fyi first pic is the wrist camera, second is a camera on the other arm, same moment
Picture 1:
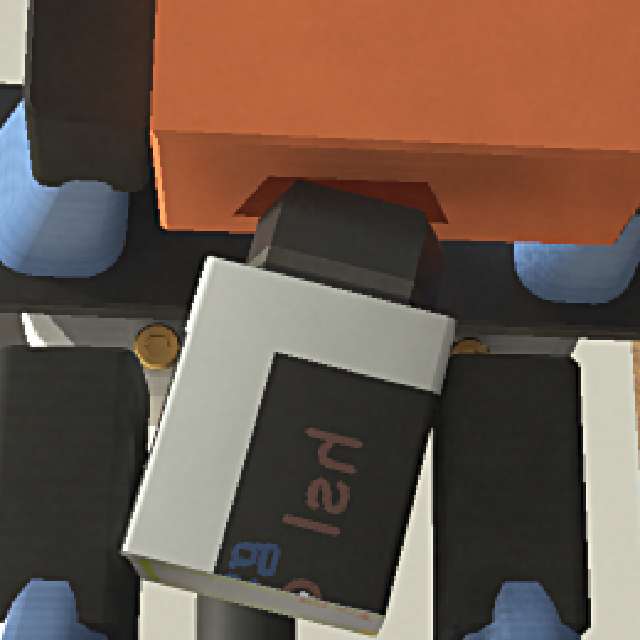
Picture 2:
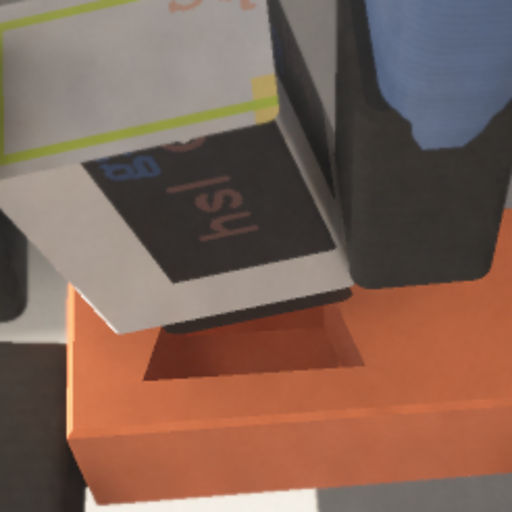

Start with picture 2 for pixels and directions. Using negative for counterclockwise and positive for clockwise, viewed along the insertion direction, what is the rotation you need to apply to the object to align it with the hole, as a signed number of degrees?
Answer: +2°
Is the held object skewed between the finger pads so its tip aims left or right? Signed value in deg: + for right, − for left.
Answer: 14
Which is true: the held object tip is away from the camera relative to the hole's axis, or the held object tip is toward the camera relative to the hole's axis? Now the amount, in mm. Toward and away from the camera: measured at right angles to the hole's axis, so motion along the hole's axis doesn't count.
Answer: Away, 2.7 mm
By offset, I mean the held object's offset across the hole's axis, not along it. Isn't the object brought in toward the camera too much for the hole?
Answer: No
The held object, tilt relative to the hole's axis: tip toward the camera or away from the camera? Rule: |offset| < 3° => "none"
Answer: none
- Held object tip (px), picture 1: (359, 208)
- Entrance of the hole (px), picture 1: (345, 200)
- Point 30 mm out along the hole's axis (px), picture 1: (342, 586)
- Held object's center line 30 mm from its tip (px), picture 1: (254, 594)
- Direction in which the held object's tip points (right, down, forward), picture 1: [0.23, -0.92, 0.31]
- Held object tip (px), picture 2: (261, 286)
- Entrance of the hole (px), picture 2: (252, 327)
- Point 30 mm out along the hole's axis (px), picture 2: (230, 100)
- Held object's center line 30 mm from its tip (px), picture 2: (120, 64)
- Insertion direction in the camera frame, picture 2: [-0.09, 0.45, 0.89]
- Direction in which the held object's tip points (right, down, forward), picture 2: [0.15, 0.41, 0.90]
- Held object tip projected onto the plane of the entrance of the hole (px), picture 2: (262, 297)
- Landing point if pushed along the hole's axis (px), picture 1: (359, 186)
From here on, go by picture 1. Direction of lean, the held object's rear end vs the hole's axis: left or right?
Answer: Left
